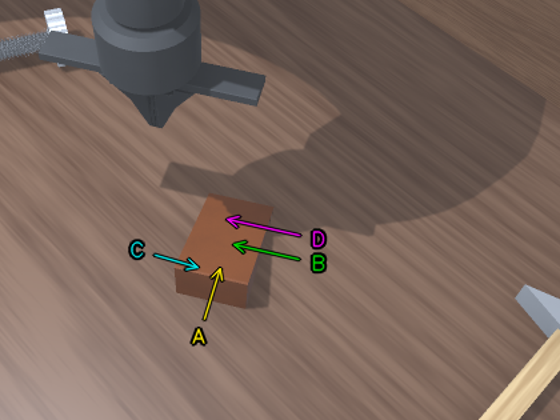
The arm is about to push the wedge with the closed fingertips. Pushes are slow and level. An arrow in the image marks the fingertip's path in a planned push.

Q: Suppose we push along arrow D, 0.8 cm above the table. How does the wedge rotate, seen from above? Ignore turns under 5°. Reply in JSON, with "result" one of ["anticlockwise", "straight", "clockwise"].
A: {"result": "anticlockwise"}
